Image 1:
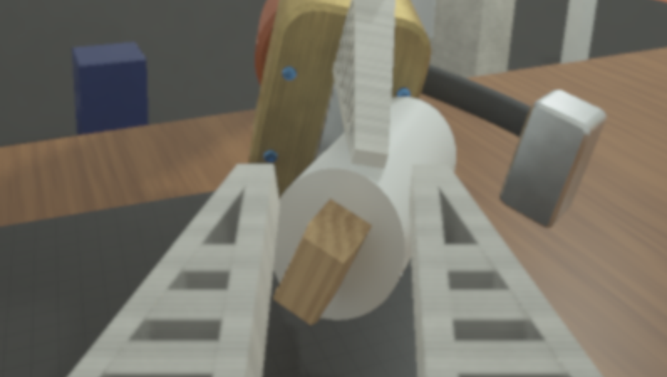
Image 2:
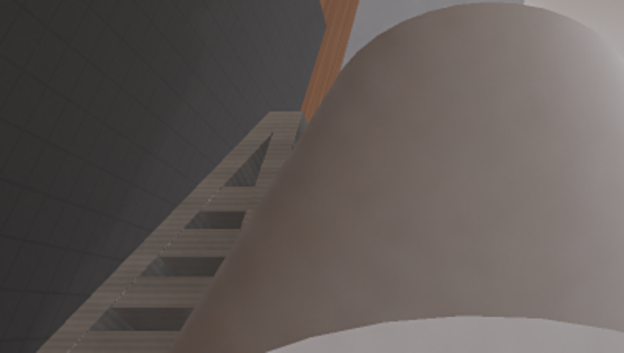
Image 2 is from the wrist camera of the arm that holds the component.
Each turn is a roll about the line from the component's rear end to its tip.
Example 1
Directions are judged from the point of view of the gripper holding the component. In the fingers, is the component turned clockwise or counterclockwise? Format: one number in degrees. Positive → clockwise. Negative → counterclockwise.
-10
